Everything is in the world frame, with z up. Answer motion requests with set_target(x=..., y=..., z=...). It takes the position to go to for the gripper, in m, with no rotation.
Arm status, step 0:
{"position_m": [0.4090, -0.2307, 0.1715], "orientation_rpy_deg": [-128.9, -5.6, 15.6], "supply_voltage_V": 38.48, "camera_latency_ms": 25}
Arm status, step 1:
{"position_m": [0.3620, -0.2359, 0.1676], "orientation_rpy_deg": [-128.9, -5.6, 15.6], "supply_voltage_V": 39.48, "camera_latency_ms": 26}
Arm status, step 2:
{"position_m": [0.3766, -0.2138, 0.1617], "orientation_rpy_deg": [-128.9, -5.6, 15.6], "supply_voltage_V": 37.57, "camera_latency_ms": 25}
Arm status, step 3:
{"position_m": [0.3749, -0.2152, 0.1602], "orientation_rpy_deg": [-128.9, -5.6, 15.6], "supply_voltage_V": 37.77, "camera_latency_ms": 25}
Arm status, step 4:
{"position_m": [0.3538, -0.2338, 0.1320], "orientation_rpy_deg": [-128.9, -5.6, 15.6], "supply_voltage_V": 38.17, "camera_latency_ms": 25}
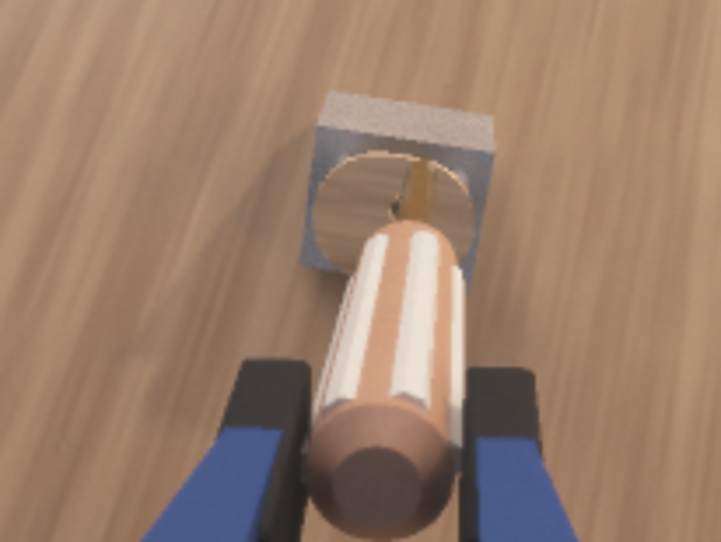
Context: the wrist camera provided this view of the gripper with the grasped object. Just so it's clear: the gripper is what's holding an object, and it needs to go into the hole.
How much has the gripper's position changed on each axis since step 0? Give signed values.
[-0.0552, -0.0031, -0.0395]

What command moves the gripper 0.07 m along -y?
set_target(x=0.3538, y=-0.3038, z=0.1320)

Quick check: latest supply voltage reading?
38.17 V
